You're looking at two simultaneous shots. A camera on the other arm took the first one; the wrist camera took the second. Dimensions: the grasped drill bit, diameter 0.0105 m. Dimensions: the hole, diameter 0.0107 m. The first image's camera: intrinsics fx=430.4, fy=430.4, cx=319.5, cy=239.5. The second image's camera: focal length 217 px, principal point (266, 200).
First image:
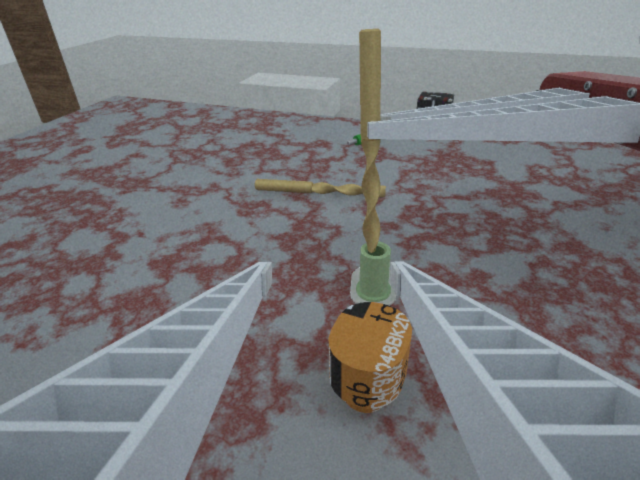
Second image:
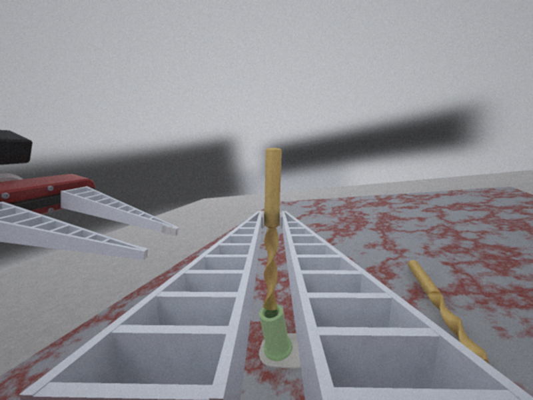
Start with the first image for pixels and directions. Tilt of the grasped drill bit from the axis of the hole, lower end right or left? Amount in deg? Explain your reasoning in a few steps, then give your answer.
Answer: Lower end at (371, 248)
50 mm back along its center line: (370, 166)
If it were straight, that would be at (375, 172)
The difference has a component of 4.7 px left
At about 1.88 px/mm, that's 4.7 / 1.88 = 2.5 mm
Its upper end leans asin(2.5 / 50) = 3° that way, so its lower end points right
Answer: Right, 3°
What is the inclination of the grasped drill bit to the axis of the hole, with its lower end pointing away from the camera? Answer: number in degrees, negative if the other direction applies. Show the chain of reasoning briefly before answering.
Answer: Lower end at (371, 248)
50 mm back along its center line: (370, 166)
If it were straight, that would be at (375, 172)
The difference has a component of 7.5 px farther from the camera
At about 0.82 px/mm, that's 7.5 / 0.82 = 9.1 mm
Its upper end leans asin(9.1 / 50) = 10° that way, so its lower end points closer to the camera
Answer: -10
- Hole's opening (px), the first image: (375, 249)
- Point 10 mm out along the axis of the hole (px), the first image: (376, 235)
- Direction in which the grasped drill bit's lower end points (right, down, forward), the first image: [0.05, 0.91, 0.41]
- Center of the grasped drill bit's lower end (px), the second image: (269, 307)
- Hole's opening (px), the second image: (271, 311)
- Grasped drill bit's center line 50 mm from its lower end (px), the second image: (271, 245)
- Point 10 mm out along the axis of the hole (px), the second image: (268, 299)
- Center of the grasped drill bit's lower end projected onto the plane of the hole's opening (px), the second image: (270, 309)
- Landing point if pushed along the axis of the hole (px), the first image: (371, 250)
